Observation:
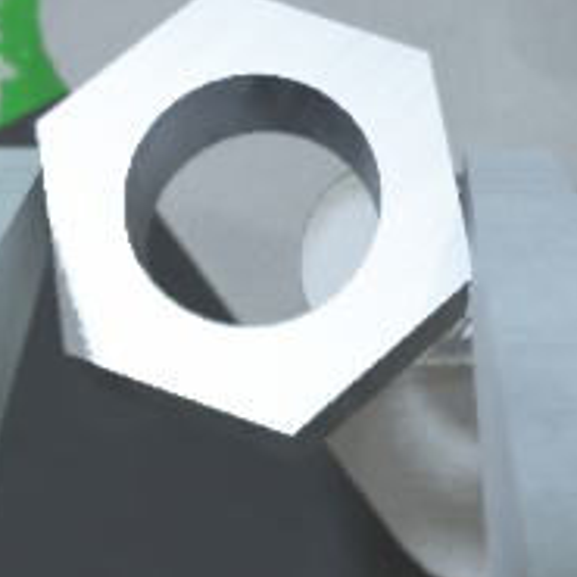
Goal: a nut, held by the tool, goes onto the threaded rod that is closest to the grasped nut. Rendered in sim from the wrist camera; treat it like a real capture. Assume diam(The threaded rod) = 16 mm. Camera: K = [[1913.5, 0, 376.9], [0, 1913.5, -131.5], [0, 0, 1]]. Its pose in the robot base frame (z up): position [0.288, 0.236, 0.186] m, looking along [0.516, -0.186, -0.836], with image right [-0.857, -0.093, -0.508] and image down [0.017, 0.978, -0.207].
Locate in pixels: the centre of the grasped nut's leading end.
x=264, y=246
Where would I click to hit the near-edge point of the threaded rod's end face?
x=461, y=266
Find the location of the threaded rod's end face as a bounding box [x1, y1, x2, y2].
[300, 166, 460, 356]
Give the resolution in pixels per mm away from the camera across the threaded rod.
11.1
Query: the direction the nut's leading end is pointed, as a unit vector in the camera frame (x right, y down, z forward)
[0.00, 0.41, 0.91]
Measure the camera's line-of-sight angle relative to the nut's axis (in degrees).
13.3 deg
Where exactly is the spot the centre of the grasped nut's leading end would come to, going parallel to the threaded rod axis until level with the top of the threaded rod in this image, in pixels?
x=387, y=255
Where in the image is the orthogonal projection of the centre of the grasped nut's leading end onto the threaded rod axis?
x=255, y=251
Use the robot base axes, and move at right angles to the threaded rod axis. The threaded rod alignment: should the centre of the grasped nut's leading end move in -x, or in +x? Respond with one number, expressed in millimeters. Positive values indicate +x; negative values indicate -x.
1
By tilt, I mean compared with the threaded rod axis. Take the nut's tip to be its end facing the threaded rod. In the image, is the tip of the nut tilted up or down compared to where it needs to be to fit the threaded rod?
down
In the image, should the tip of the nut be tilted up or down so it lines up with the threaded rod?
up
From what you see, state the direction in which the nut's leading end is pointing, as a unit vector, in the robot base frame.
[0.48, 0.23, -0.85]
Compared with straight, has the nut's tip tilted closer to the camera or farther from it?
Farther from the camera.
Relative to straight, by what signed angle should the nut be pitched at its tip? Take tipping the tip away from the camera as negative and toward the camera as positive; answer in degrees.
+29.7°
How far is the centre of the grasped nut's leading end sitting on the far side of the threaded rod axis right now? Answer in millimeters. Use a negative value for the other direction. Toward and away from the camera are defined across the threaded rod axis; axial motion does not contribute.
-1
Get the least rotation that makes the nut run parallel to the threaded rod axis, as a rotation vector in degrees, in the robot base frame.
[-14, 29, 0]
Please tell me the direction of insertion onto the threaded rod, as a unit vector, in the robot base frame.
[0.00, 0.00, -1.00]
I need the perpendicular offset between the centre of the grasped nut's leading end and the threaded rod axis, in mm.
1 mm
